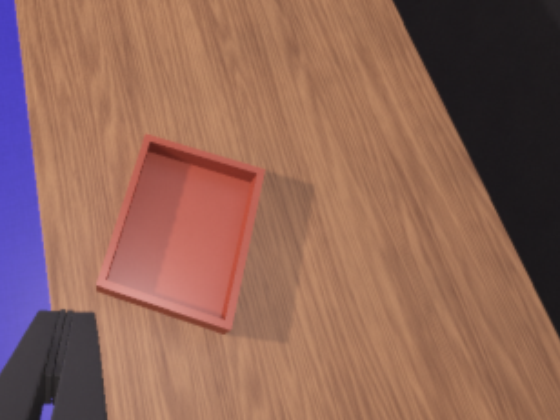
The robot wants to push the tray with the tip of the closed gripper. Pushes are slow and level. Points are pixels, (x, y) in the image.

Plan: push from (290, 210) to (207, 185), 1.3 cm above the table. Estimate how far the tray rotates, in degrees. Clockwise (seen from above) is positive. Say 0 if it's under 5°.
-27
